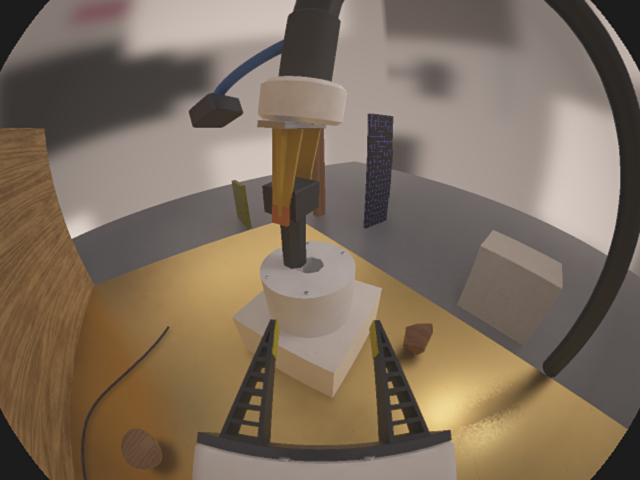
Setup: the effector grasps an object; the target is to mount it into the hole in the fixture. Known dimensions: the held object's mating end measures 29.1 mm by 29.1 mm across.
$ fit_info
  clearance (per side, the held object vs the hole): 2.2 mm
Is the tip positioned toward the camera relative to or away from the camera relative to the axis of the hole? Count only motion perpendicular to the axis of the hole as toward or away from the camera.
away

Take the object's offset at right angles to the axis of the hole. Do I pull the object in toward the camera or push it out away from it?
Pull it in toward the camera, 6.1 mm.

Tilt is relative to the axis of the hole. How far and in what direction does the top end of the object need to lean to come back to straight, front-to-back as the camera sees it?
3° away from the camera

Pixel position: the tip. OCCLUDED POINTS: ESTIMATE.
(294, 261)

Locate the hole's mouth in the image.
(309, 264)

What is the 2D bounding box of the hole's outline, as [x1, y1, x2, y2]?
[296, 257, 323, 272]

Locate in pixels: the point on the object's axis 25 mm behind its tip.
(293, 245)

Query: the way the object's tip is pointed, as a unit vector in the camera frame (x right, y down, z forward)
[-0.02, 0.84, 0.53]

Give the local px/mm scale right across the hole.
0.8

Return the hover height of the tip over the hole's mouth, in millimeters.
2.8

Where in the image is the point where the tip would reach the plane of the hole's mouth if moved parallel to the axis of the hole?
(294, 263)
